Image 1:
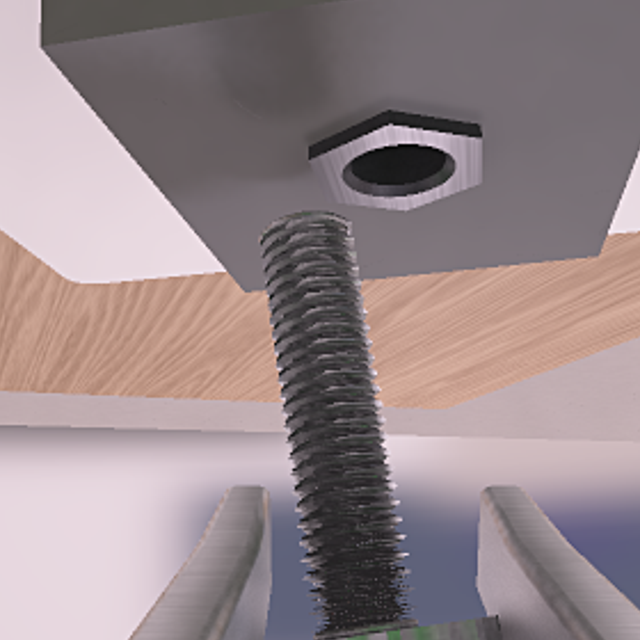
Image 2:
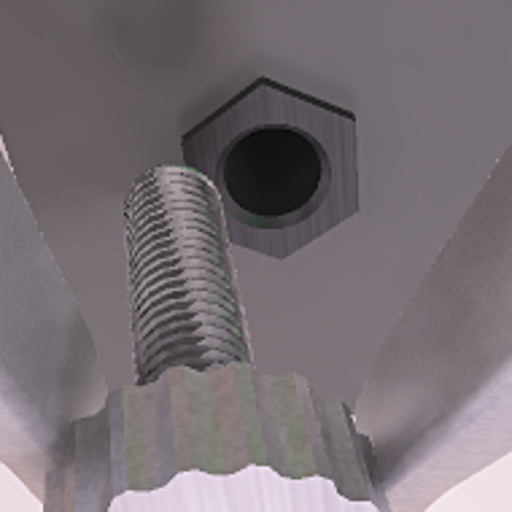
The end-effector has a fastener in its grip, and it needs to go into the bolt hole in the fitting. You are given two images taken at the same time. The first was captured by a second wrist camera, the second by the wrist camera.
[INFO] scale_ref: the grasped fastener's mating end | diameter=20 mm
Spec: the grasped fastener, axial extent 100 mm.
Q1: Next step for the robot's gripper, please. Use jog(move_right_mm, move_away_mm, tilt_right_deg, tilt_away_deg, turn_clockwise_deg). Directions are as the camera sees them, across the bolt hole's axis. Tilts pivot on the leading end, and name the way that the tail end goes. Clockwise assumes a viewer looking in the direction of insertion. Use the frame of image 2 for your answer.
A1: jog(20.4, 1.8, -6, 4, 0)

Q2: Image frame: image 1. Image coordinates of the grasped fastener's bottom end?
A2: (305, 232)

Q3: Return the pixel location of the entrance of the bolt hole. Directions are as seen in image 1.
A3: (398, 172)

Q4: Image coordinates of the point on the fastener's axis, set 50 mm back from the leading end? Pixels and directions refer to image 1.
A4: (340, 466)

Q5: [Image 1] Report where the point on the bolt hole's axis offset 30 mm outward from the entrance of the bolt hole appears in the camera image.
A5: (408, 306)

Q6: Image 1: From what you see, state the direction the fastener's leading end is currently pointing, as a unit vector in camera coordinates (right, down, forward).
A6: [-0.14, -0.94, 0.30]

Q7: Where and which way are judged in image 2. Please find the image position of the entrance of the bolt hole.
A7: (272, 178)

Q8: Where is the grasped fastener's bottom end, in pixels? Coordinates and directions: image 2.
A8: (172, 208)

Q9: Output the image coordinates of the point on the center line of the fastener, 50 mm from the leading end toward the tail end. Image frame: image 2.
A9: (193, 363)

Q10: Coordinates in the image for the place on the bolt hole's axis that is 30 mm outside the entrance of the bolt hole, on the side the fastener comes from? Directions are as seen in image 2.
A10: (278, 266)

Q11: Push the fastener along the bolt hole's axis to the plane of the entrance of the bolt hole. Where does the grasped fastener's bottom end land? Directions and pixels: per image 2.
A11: (174, 171)

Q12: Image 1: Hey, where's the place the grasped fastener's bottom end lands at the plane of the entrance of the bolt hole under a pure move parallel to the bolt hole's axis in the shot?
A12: (302, 174)

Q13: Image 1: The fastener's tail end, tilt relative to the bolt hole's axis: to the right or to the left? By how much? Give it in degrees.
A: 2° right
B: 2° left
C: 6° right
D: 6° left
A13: C

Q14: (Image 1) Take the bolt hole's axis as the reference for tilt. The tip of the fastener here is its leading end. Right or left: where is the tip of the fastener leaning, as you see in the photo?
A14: left
